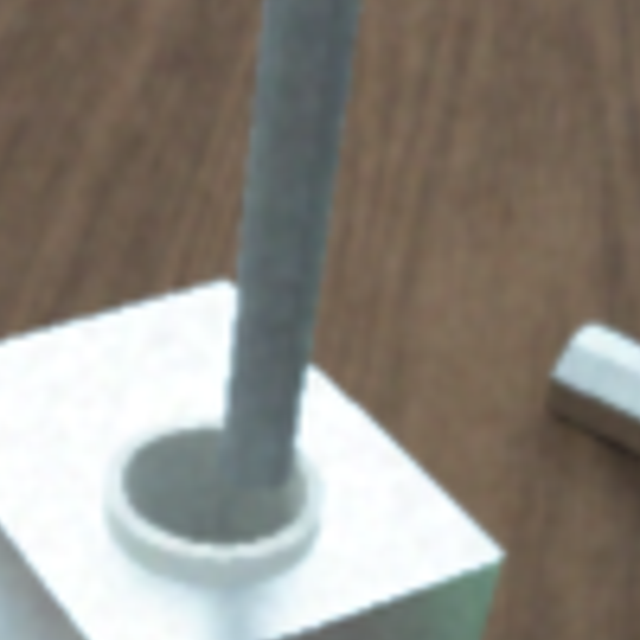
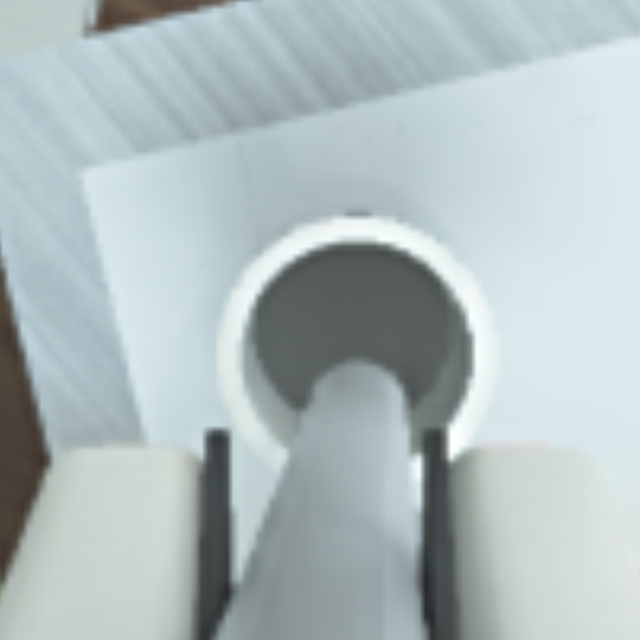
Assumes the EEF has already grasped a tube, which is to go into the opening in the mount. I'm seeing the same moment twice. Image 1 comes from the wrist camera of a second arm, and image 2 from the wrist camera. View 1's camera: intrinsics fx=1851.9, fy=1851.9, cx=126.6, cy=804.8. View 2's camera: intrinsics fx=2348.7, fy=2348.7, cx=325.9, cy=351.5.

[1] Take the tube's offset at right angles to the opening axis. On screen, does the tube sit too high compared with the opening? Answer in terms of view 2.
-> No
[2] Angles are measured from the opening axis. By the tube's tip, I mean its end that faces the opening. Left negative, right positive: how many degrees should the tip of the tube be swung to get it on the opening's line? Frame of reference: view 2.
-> -2°
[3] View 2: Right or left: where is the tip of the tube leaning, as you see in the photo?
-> right
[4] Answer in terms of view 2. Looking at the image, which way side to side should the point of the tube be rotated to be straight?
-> Left
